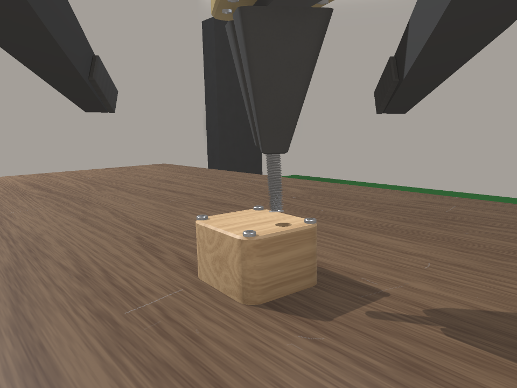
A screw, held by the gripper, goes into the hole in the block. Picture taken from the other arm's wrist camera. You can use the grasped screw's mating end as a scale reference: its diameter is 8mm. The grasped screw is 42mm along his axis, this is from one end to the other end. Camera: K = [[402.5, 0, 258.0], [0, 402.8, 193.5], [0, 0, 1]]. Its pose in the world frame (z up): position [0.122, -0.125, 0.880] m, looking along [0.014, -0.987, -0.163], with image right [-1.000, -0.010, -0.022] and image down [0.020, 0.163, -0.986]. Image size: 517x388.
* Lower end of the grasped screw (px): (276, 212)
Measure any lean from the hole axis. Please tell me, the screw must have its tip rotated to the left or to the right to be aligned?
To the left.
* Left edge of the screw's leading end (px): (269, 212)
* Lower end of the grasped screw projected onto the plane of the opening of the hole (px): (276, 231)
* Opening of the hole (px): (283, 224)
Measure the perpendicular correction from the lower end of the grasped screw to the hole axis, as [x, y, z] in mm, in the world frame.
[-4.2, -14.2, 0.0]
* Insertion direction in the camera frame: [0.02, 0.99, 0.16]
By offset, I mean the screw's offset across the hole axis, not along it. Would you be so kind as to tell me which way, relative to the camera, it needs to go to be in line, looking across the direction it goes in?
Away from the camera
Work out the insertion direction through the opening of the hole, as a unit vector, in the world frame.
[0.00, 0.00, -1.00]
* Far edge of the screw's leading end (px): (276, 212)
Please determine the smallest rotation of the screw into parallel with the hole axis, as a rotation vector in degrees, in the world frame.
[-13, -2, 0]
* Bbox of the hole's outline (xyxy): [275, 222, 292, 226]
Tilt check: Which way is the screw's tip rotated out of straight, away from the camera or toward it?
The tip is rotated 13° toward the camera.
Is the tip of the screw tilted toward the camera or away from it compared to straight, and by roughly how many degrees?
Toward the camera, 13°
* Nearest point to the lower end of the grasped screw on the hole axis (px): (283, 206)
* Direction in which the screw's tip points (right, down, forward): [0.06, 1.00, -0.06]
